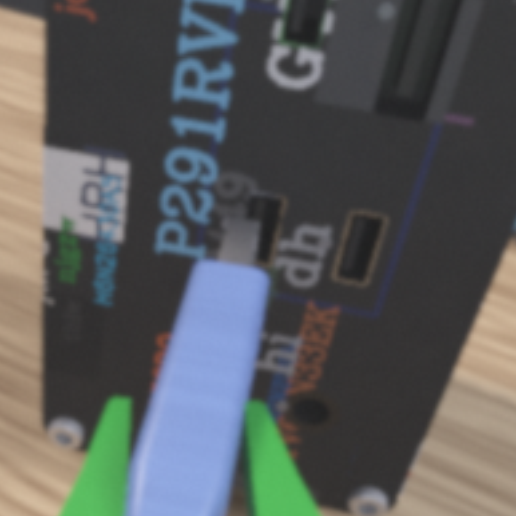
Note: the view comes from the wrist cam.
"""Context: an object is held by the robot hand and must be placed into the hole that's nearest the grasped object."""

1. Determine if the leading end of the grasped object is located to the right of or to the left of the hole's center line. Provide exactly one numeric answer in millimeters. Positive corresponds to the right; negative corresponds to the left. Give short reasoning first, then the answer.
Tip at (241, 250), hole at (261, 229)
Gap along the axis ≈ 3.4 mm
Pushed straight in, it lands at (243, 238)
Its miss has a component of 15.2 px to the left
Scale that way ≈ 6.47 px/mm
Offset = 15.2 / 6.47 = 2.3 mm
Final answer: -2.3
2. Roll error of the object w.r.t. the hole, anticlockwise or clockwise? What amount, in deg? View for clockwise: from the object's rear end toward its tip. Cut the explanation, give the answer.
3 degrees anticlockwise
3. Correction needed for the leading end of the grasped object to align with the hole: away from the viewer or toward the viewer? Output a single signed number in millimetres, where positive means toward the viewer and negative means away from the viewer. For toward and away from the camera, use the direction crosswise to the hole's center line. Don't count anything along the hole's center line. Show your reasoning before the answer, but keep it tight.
Tip at (241, 250), hole at (261, 229)
Gap along the axis ≈ 3.4 mm
Pushed straight in, it lands at (243, 238)
Its miss has a component of 12.1 px away from the viewer
Scale that way ≈ 5.42 px/mm
Offset = 12.1 / 5.42 = 2.2 mm
Final answer: 2.2
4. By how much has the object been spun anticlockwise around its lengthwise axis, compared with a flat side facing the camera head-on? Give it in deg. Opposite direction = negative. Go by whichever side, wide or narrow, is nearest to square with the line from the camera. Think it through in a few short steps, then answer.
Across its tip, its midline runs from (226, 248) to (255, 252)
Square to the camera, that would run from (226, 246) to (255, 254)
So it's rolled about 6° anticlockwise
Final answer: 6
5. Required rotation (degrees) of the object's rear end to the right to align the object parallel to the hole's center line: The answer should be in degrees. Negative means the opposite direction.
1
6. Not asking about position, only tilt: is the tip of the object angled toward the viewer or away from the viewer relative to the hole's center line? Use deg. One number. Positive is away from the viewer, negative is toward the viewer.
-4
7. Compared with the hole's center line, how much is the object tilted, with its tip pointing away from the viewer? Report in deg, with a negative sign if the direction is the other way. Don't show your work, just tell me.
-4
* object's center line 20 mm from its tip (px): (218, 340)
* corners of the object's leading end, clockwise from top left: (230, 216), (260, 221), (251, 282), (223, 277)
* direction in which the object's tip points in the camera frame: [0.23, -0.61, 0.76]
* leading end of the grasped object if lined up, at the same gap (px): (258, 241)
